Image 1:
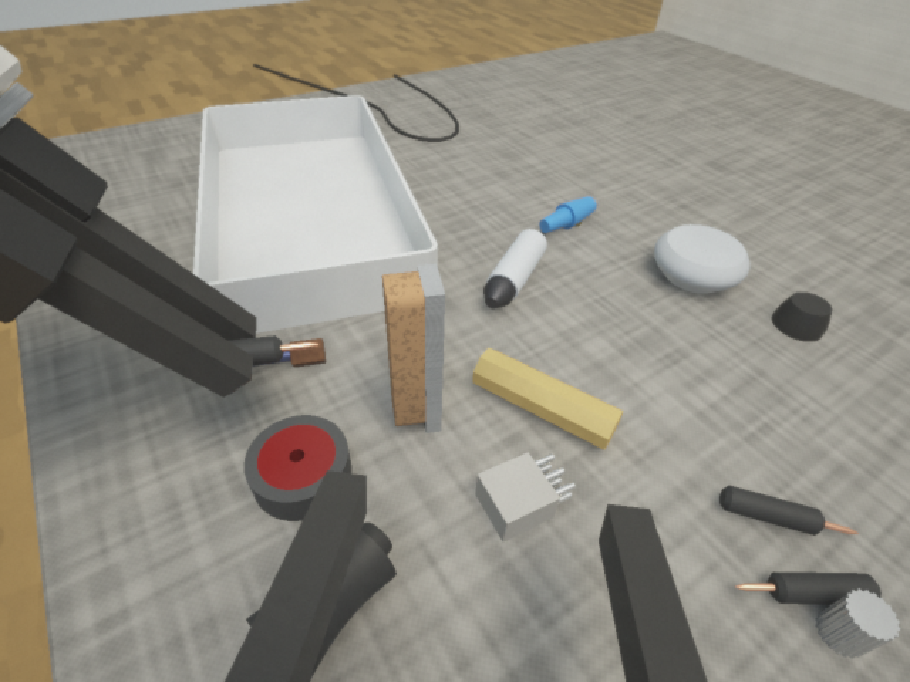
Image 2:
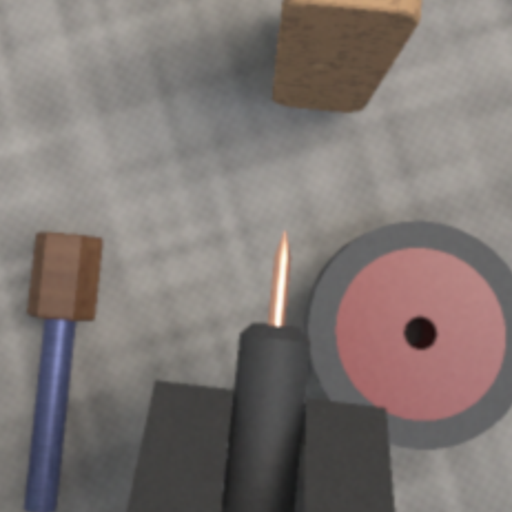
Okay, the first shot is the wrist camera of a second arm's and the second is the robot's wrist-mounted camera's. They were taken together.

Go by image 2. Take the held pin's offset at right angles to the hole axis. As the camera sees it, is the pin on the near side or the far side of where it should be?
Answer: the near side
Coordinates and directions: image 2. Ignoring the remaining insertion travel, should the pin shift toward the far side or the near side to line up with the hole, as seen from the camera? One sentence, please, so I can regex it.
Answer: It should shift toward the far side.
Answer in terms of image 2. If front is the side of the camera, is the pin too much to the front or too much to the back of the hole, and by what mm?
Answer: Too much to the front, 4 mm.
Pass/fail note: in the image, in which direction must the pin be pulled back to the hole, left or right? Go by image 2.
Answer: Right
